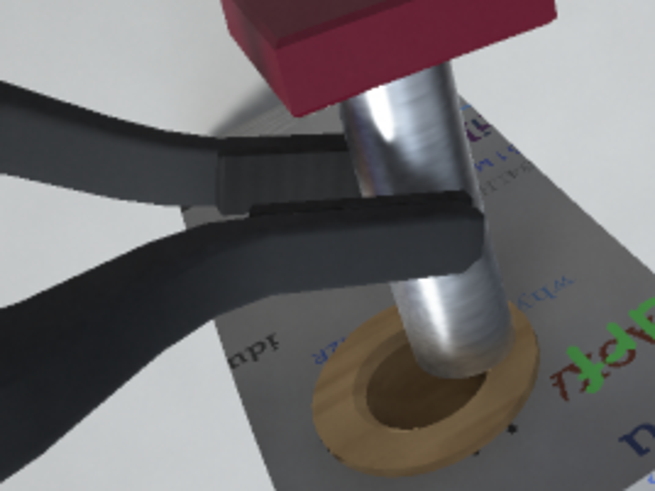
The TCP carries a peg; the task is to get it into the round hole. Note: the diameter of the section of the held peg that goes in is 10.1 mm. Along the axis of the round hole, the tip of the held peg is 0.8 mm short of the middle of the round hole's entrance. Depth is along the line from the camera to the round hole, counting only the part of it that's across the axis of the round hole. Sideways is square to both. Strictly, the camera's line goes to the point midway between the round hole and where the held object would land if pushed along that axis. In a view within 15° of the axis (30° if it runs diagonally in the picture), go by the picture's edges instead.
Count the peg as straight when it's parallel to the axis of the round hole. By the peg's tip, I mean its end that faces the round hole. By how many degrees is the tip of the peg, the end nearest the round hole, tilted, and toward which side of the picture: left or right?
7° to the left
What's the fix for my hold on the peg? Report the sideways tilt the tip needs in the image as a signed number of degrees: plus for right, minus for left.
7°
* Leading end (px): (464, 342)
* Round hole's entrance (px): (420, 372)
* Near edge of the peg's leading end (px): (481, 372)
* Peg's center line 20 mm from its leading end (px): (413, 162)
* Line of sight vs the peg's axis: 52 deg
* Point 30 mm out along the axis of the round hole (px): (290, 108)
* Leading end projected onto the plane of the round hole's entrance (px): (467, 348)
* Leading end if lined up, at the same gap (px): (417, 366)
